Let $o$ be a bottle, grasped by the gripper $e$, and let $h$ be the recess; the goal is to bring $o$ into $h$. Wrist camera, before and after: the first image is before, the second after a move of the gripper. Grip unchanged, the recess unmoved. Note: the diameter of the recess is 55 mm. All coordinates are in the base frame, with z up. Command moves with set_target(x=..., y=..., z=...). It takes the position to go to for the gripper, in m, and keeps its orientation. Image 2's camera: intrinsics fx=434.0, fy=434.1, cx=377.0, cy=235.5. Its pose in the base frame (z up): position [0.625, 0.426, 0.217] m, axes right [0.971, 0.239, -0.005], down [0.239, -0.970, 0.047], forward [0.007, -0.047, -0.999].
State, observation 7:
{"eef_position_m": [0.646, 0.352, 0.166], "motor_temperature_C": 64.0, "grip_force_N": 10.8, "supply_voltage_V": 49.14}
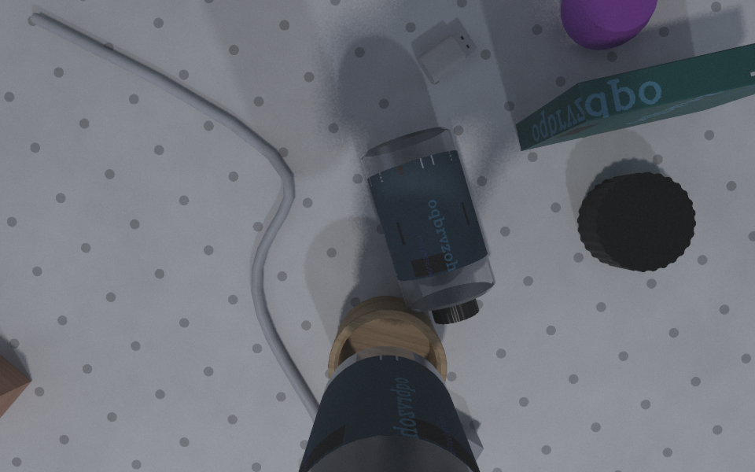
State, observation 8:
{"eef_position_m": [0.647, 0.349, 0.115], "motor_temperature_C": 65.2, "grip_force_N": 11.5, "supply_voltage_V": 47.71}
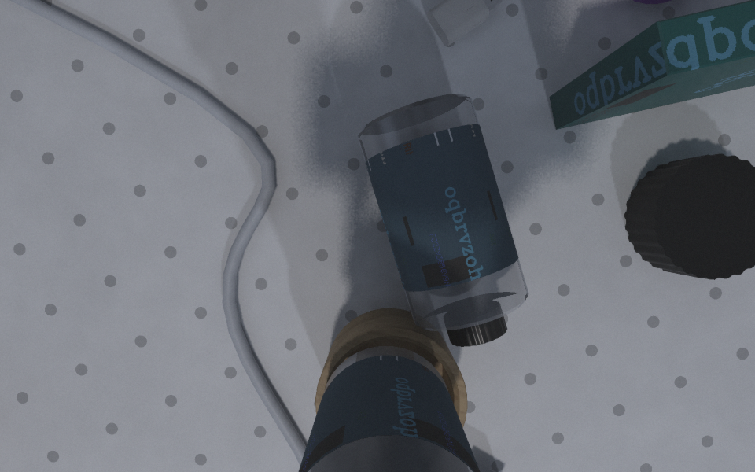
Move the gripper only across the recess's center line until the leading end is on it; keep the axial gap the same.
set_target(x=0.650, y=0.348, z=0.115)
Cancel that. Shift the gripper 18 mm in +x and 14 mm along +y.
set_target(x=0.665, y=0.363, z=0.115)
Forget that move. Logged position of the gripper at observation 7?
[0.646, 0.352, 0.166]
